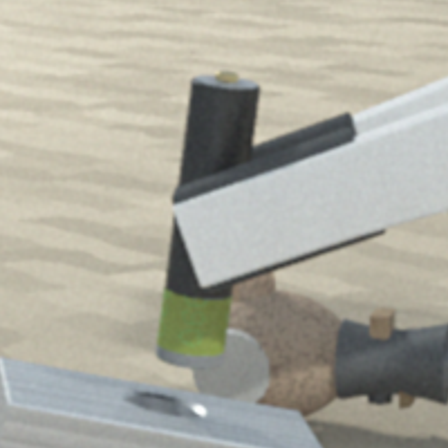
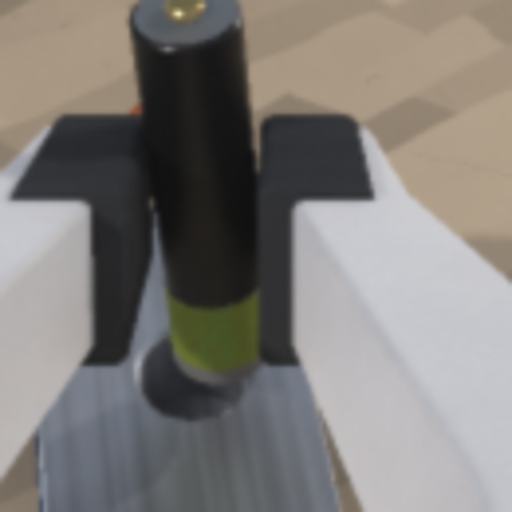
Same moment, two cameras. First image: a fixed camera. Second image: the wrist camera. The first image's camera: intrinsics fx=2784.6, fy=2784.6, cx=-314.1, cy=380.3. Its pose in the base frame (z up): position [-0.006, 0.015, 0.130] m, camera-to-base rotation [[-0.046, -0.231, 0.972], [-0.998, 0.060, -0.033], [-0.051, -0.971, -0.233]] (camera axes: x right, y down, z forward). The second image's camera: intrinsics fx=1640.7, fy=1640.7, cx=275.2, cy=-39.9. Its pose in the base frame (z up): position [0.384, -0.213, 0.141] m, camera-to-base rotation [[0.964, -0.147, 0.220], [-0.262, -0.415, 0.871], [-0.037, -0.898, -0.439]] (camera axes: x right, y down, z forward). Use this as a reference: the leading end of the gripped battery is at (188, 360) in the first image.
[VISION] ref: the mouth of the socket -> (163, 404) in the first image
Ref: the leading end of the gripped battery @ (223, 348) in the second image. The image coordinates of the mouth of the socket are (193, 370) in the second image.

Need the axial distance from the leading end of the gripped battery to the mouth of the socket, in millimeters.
6.8 mm
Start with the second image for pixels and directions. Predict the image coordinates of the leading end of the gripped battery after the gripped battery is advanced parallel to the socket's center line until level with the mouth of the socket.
(224, 388)
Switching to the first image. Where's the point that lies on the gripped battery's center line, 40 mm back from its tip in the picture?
(222, 107)
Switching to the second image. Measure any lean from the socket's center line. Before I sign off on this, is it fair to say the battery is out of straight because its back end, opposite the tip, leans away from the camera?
Yes
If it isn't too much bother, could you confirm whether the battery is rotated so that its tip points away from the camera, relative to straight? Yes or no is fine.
No
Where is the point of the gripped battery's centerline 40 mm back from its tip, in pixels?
(189, 47)
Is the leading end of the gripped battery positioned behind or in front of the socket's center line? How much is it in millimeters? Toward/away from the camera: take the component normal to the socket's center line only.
in front, 2.5 mm
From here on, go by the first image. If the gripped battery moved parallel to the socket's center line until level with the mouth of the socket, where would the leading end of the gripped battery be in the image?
(179, 402)
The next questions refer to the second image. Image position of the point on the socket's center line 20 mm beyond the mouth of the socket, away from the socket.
(187, 249)
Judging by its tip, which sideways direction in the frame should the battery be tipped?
Left
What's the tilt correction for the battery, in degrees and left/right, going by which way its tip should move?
3° left
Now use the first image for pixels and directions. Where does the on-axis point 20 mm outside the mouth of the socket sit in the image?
(191, 279)
